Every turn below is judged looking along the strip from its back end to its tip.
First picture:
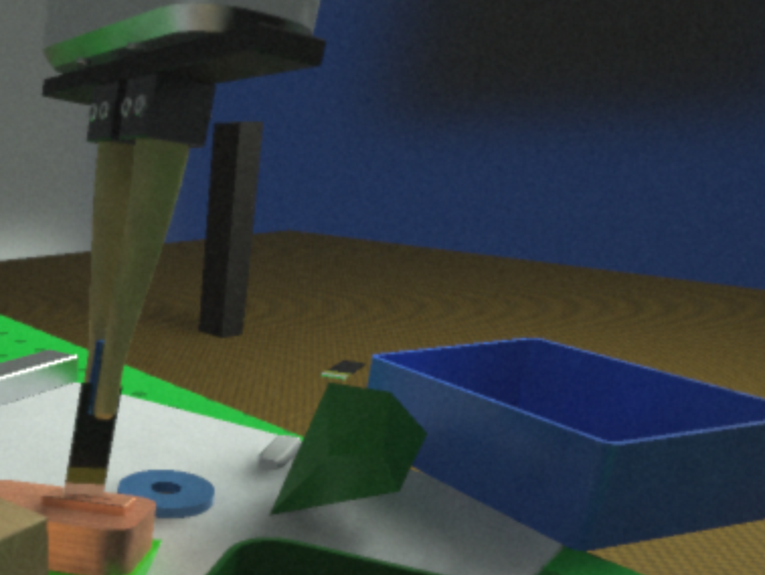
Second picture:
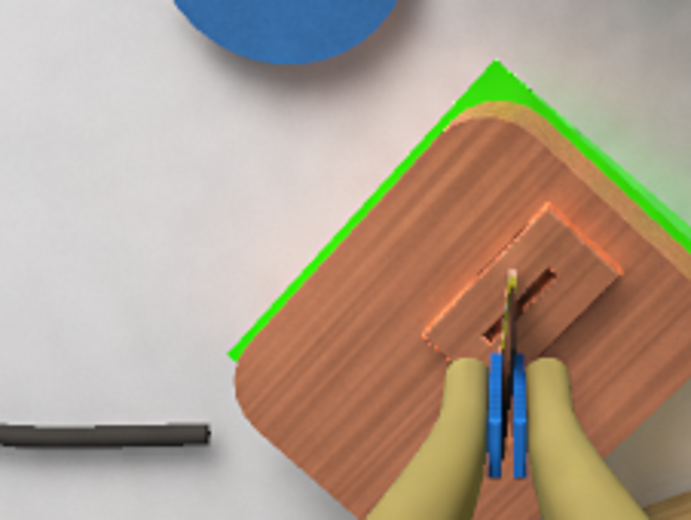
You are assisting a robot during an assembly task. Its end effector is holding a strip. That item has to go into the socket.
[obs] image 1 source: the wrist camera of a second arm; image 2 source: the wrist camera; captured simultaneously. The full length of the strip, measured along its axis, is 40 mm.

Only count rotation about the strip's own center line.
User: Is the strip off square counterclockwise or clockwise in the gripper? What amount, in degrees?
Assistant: Clockwise, 6°
